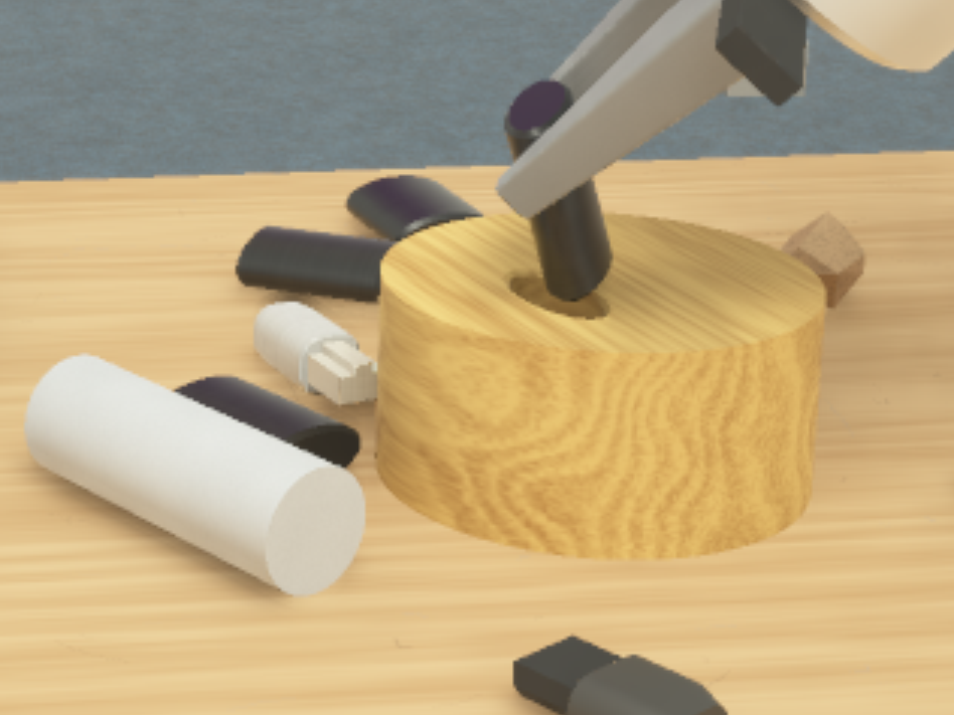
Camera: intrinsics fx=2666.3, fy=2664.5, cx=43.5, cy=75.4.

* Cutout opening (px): [556, 293]
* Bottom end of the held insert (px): [580, 272]
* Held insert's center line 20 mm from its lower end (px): [556, 182]
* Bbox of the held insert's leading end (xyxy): [552, 244, 607, 302]
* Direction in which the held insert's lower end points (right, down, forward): [0.29, 0.92, 0.28]
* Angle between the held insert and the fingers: 58°
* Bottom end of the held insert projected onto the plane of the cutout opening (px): [579, 290]
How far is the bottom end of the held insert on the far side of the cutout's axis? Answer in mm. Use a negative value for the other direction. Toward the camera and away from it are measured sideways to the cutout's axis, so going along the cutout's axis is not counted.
3
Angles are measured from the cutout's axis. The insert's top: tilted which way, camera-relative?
Toward the camera.
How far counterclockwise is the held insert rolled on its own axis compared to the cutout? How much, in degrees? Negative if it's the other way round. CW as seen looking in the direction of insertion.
-37
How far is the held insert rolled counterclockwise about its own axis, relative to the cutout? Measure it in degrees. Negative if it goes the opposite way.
-37
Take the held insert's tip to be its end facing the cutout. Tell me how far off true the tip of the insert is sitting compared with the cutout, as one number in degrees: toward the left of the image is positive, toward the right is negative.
-16°
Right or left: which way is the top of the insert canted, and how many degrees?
Left, 16 degrees
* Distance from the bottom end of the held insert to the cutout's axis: 5 mm
